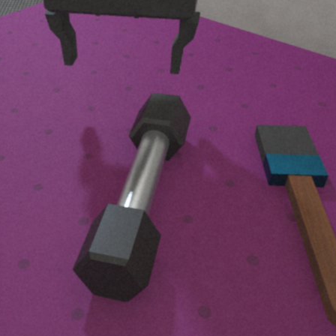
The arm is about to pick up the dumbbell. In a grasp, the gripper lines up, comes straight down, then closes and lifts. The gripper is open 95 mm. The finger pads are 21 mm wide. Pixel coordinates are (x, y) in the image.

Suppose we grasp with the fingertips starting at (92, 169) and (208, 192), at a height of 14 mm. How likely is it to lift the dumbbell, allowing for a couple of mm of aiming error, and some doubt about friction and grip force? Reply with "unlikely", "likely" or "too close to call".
likely
